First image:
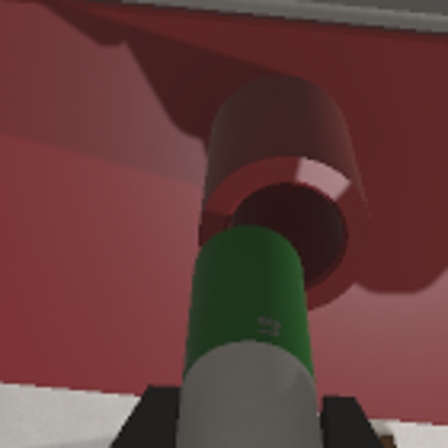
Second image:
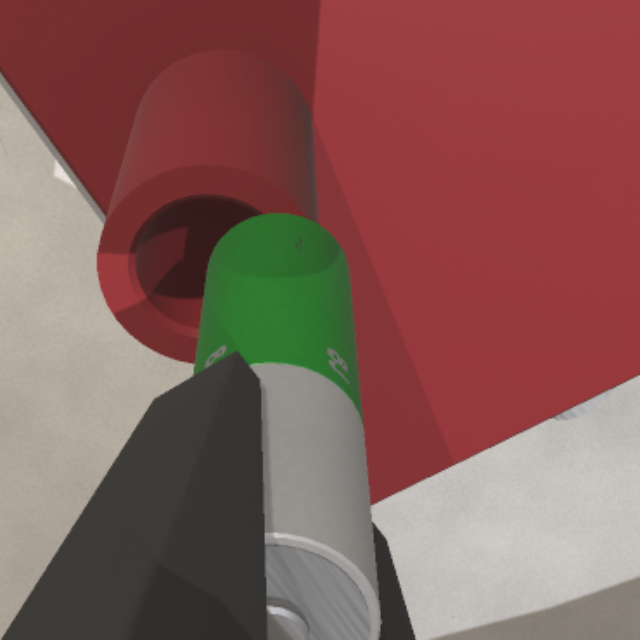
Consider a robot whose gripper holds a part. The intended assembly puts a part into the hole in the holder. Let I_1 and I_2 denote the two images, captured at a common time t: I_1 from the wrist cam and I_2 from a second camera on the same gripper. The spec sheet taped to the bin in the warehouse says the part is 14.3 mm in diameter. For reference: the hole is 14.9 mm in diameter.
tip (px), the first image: [247, 273]
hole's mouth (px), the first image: [285, 238]
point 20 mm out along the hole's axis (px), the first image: [290, 315]
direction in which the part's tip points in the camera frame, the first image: [0.02, -0.39, 0.92]
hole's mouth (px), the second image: [208, 268]
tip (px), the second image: [278, 276]
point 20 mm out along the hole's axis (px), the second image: [197, 374]
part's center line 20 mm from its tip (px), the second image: [275, 382]
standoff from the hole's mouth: 0 mm
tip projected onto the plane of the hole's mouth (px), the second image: [278, 275]
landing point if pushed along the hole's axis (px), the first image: [247, 272]
